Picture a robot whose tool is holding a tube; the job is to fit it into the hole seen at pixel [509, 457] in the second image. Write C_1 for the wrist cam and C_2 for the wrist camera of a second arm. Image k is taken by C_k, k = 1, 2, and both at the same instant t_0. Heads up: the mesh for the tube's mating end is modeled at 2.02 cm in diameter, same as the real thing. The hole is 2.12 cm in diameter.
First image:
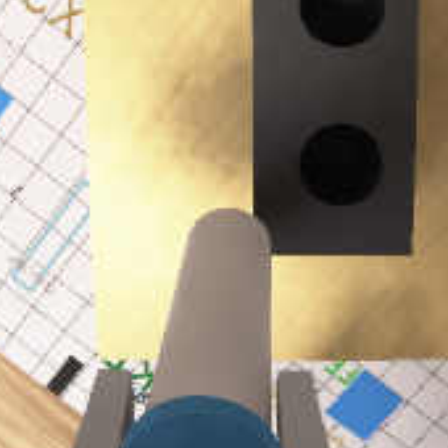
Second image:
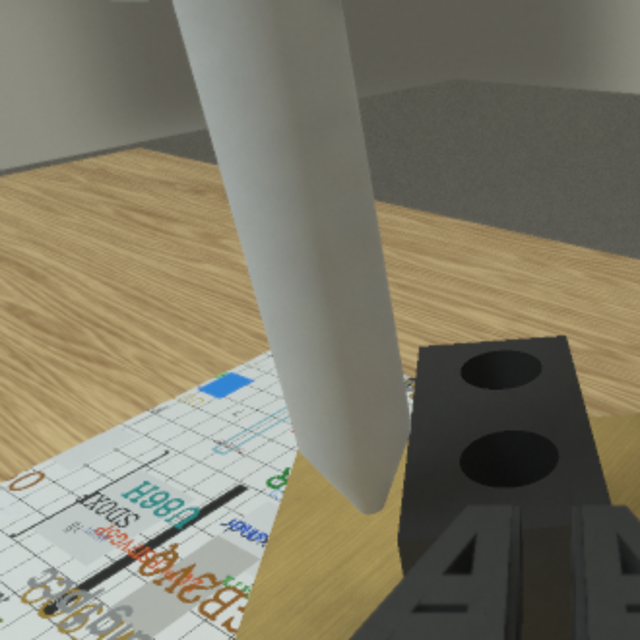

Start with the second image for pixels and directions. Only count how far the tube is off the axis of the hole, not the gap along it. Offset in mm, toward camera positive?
12 mm
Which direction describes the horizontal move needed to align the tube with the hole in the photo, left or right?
Right
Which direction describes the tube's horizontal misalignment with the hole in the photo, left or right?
Left
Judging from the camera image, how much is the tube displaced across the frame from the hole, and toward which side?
29 mm toward the left
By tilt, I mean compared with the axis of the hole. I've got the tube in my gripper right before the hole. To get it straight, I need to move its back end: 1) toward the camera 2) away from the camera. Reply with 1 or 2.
2
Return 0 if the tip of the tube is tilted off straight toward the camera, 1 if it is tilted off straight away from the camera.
1
